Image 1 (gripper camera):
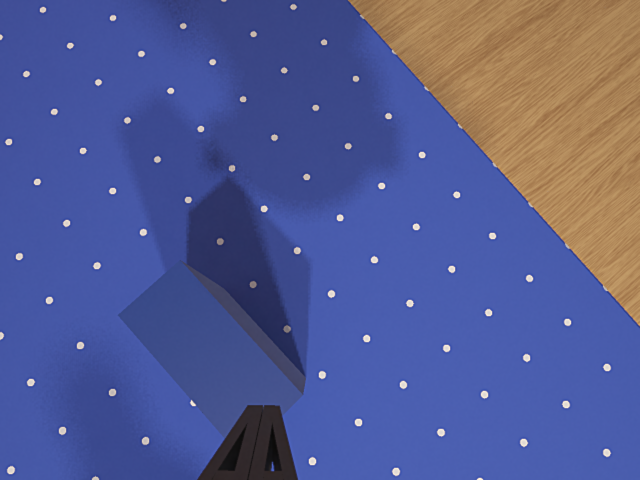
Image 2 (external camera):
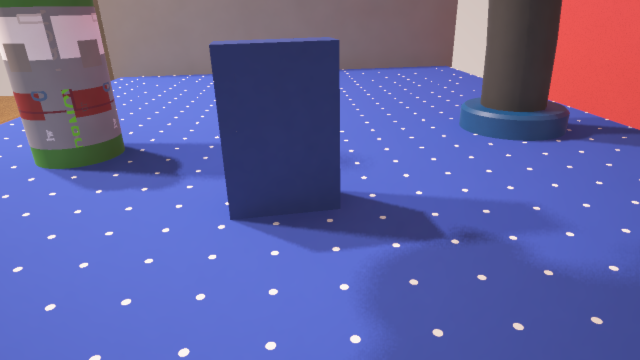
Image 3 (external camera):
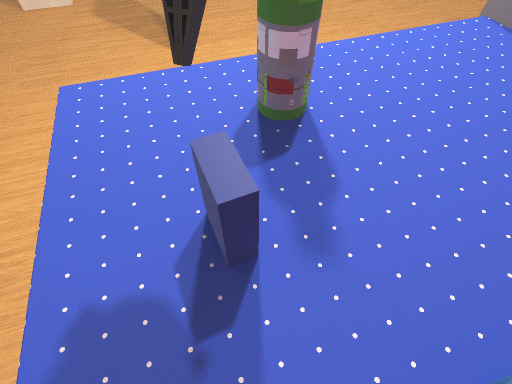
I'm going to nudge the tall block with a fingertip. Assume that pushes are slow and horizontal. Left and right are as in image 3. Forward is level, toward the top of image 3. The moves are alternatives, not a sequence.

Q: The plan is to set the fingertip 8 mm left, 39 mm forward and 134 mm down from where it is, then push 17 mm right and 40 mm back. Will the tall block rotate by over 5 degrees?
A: No.

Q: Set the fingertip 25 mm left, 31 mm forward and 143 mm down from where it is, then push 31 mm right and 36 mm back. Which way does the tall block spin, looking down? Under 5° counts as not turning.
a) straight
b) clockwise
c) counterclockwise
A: a

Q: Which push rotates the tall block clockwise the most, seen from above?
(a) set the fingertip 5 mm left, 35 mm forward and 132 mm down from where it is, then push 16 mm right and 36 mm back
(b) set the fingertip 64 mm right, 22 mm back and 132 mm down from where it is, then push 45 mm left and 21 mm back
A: (b)

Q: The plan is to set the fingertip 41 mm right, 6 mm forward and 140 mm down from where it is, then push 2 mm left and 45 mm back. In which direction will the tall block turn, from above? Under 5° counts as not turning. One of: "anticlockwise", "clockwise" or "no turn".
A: clockwise

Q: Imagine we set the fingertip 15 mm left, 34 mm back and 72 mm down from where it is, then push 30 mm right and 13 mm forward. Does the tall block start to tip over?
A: Yes

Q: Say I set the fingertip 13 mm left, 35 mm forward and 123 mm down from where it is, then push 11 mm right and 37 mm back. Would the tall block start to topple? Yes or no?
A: No
